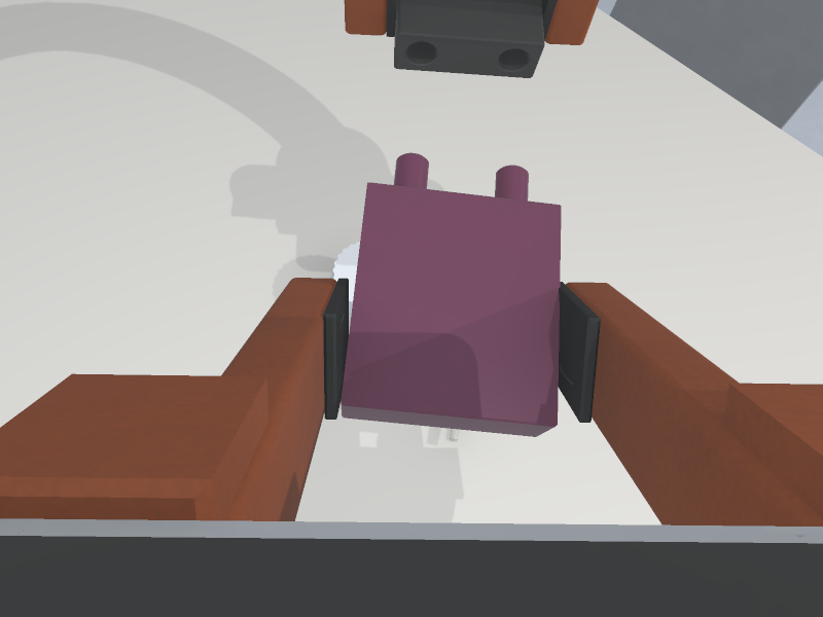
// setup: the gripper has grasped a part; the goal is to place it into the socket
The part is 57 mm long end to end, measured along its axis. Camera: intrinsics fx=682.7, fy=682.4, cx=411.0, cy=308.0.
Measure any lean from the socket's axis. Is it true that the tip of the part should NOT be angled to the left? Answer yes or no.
no

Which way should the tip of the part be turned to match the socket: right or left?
Left

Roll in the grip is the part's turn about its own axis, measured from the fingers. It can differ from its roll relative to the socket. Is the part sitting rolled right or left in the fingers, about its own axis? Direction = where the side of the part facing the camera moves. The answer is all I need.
Right

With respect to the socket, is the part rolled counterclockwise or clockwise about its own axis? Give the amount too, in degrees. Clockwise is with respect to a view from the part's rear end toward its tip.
1° counterclockwise

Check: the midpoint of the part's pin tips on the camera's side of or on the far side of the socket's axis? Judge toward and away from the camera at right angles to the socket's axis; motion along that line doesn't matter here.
Camera's side

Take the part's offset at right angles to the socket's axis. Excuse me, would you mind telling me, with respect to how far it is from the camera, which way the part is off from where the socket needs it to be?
Too near the camera

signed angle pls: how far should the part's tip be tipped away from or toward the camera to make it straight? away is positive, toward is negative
+2°

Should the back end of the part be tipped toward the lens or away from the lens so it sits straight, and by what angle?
Toward the lens, 2°

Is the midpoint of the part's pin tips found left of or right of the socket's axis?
Left
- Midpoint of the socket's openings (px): (467, 57)
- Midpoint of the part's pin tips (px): (462, 166)
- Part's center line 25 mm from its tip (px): (455, 271)
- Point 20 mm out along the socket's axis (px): (469, 127)
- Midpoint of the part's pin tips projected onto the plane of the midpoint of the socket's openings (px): (459, 54)
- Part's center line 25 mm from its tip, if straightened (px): (465, 269)
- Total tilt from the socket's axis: 5°
